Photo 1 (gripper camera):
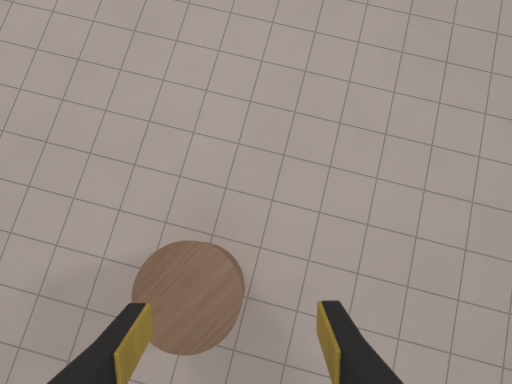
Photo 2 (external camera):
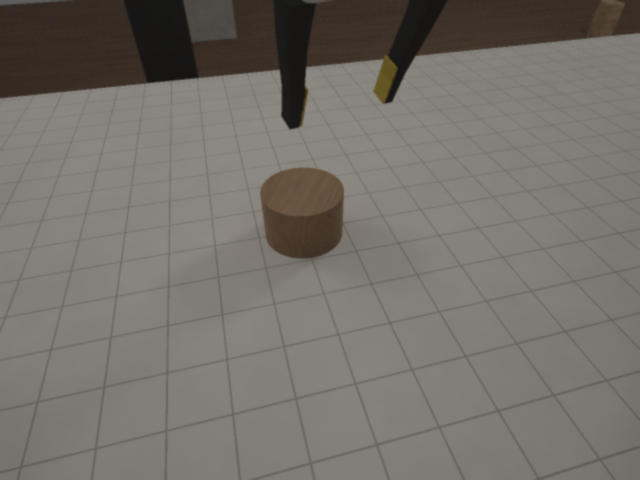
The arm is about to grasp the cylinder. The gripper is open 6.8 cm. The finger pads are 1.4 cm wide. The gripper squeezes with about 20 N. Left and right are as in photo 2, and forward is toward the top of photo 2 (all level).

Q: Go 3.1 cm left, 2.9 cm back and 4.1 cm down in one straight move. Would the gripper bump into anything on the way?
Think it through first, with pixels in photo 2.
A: Path of the gripper's tip: [339, 108] to [297, 178]
Height above the table: 10.4 cm to 6.3 cm
Nothing is in the way.
Answer: No
